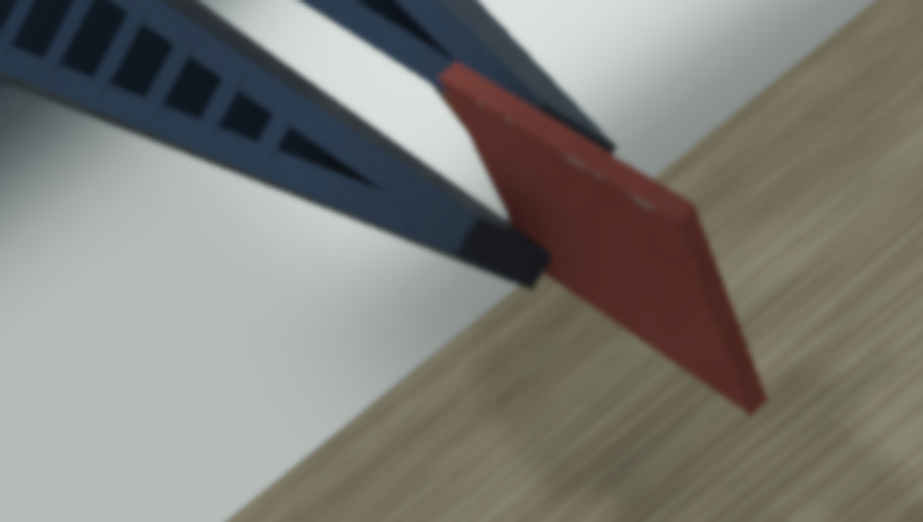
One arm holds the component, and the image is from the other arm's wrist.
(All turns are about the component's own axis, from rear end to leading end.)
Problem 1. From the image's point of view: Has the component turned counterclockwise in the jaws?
no

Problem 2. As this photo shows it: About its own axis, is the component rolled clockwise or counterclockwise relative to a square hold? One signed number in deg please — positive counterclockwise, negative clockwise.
-27.5

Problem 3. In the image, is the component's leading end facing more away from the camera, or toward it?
toward

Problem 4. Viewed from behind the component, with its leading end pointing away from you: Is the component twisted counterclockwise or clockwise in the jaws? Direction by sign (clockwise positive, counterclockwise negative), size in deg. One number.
-27.5

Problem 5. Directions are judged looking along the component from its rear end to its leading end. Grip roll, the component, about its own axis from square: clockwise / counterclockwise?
counterclockwise
